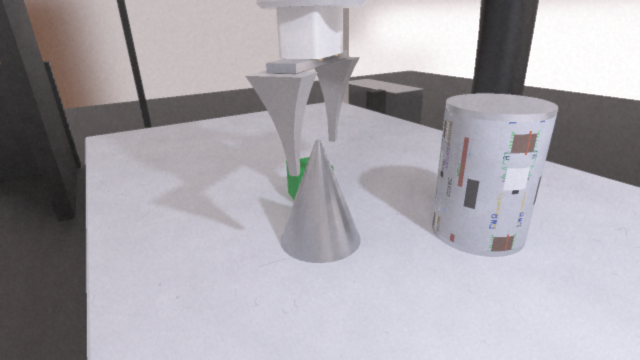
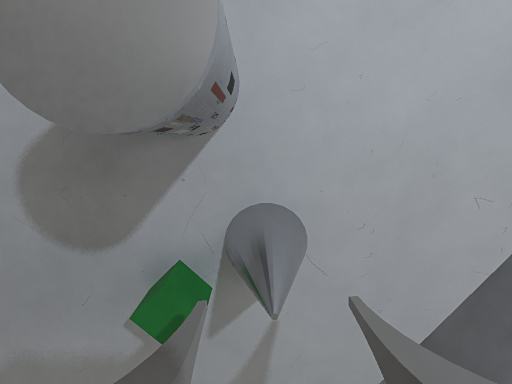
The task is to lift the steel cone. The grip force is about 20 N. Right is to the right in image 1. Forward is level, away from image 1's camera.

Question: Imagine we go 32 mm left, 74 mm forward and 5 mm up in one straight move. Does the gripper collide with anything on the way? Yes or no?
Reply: No
